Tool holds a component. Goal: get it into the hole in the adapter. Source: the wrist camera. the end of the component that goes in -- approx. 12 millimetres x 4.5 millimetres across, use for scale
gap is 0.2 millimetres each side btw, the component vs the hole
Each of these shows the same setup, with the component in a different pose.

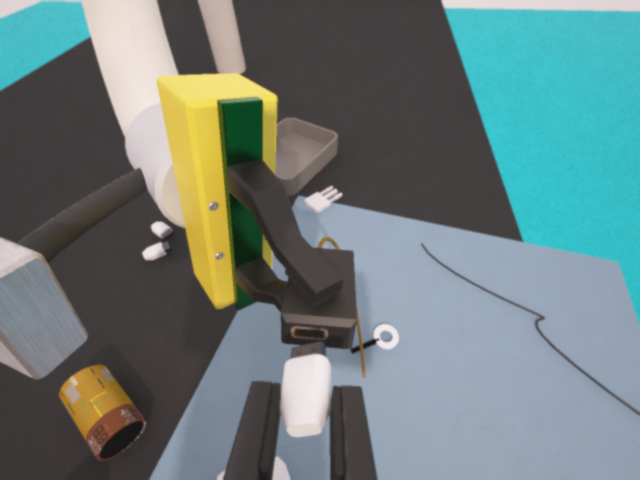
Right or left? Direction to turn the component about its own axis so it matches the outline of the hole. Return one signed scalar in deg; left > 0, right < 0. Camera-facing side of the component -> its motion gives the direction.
-21

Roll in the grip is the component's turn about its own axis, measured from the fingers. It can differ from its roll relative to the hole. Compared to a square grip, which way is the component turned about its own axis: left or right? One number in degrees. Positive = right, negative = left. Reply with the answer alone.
-21

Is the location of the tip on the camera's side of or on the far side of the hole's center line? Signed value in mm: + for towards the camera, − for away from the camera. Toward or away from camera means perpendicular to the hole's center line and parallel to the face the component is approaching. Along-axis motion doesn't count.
5.0

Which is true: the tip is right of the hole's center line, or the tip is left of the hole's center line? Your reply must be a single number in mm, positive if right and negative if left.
0.3
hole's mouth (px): [309, 333]
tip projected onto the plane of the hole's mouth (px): [311, 325]
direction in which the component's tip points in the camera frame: [0.02, -0.53, 0.84]
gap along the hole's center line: 10.2 mm

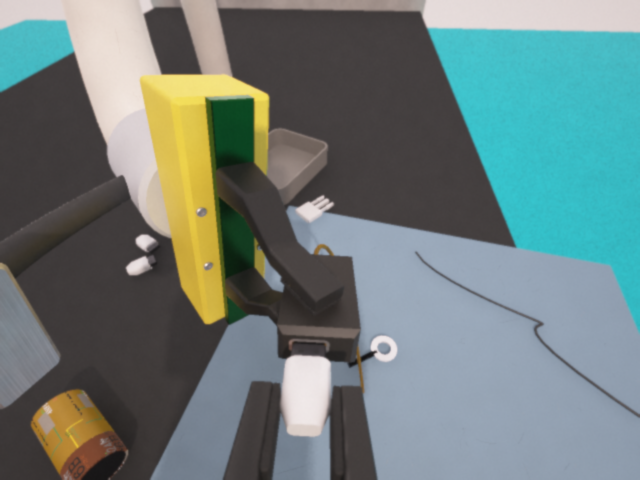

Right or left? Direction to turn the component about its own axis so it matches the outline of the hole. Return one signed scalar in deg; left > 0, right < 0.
0

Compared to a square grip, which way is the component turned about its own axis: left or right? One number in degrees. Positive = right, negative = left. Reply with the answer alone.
0

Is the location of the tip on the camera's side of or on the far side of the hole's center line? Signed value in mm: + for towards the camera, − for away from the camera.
0.0

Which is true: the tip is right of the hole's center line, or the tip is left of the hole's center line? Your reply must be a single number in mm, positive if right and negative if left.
0.0
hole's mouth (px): [309, 346]
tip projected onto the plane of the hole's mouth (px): [309, 346]
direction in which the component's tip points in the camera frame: [0.02, -0.53, 0.84]
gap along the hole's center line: 0.7 mm

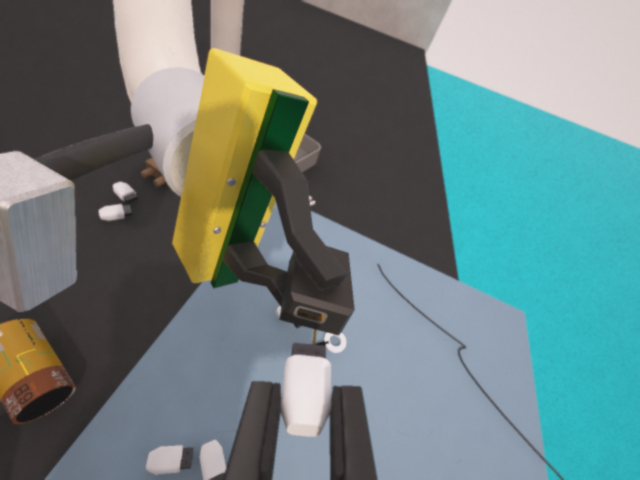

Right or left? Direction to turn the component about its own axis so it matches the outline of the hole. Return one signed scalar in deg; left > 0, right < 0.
-12

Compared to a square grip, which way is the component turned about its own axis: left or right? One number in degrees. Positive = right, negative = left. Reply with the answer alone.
5

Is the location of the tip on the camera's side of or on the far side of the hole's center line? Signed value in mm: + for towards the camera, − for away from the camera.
8.4

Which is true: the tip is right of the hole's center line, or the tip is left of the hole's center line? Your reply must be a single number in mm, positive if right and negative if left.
0.2
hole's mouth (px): [310, 314]
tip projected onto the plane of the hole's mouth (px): [311, 300]
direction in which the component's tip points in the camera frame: [0.02, -0.53, 0.84]
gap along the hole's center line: 24.0 mm

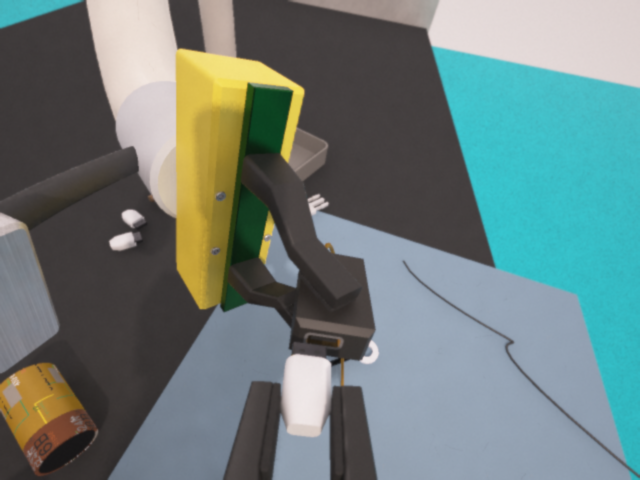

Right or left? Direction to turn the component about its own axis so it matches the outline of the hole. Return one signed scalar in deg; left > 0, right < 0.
-2

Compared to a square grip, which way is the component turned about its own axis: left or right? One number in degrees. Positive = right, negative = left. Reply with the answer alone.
7

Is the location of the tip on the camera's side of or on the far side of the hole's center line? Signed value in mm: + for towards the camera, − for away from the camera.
0.5

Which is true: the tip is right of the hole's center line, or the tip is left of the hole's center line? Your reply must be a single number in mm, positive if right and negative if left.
-5.1
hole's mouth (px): [323, 341]
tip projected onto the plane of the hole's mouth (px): [309, 339]
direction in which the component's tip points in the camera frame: [0.02, -0.54, 0.84]
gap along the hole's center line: 3.4 mm

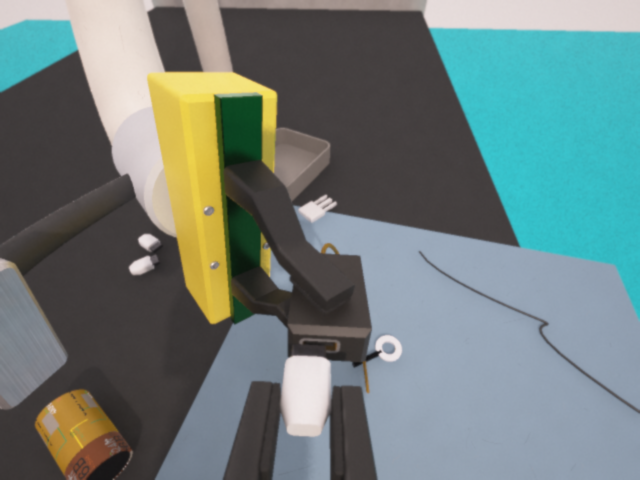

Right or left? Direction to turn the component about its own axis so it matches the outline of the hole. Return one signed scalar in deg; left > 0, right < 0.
0

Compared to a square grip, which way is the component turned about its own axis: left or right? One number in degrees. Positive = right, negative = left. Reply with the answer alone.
0

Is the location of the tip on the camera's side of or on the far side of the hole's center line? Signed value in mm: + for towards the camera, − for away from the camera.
-1.4

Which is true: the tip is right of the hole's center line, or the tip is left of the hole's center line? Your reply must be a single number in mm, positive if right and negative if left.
-3.7
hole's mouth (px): [319, 345]
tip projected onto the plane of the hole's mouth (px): [308, 348]
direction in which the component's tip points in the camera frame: [0.02, -0.52, 0.85]
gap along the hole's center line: 0.2 mm

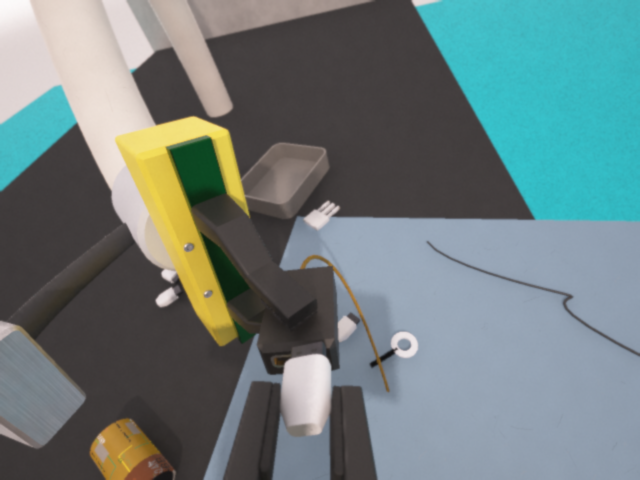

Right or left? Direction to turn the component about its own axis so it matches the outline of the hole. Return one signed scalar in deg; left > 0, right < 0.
-10

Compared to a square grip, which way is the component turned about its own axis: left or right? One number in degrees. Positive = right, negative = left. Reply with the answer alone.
-21

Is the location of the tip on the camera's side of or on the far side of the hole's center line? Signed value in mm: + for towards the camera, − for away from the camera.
10.6

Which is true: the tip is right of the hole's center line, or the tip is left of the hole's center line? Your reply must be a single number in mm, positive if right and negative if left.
6.4
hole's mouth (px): [290, 360]
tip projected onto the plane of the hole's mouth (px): [309, 343]
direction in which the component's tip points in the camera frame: [0.02, -0.53, 0.84]
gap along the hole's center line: 1.9 mm

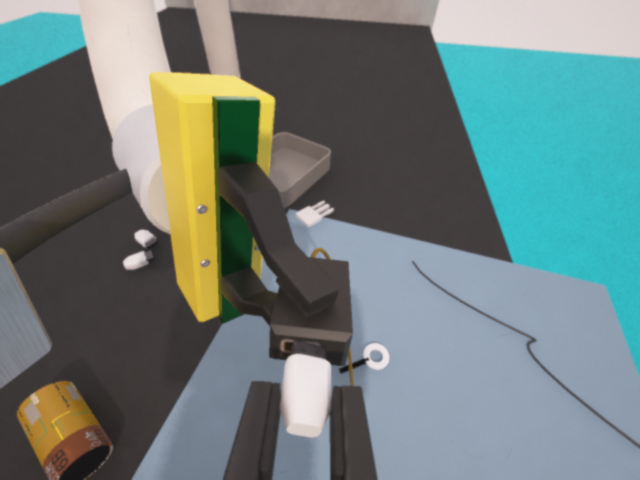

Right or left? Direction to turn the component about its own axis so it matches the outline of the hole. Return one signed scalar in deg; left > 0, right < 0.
12

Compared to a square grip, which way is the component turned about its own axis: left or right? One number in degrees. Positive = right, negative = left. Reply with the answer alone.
14

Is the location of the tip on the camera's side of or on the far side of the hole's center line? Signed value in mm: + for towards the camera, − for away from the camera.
1.1

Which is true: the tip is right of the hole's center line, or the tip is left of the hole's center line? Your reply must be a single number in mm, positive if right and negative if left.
3.0
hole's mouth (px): [300, 347]
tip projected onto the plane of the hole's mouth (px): [309, 346]
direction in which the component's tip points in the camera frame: [0.02, -0.53, 0.84]
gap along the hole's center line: 0.7 mm

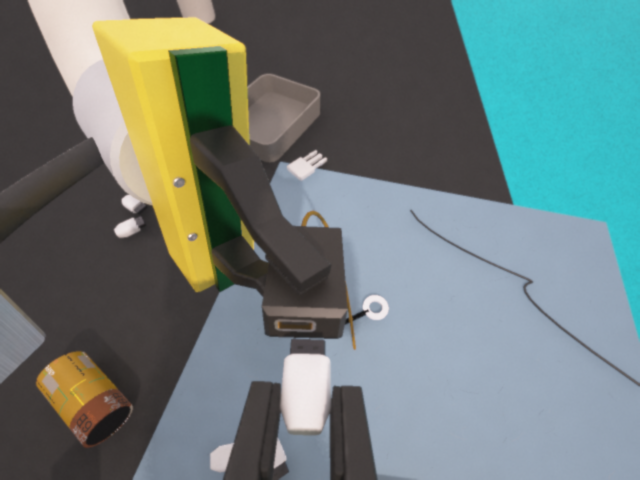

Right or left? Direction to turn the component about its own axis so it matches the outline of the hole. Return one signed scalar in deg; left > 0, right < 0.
0

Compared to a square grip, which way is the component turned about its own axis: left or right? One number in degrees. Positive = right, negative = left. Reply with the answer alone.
0

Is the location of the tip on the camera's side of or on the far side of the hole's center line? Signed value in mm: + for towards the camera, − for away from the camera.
-3.4

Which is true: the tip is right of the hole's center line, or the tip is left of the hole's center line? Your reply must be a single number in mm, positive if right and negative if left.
4.8
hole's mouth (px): [295, 325]
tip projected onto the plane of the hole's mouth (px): [308, 331]
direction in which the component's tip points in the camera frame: [0.01, -0.67, 0.75]
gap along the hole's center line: 4.3 mm
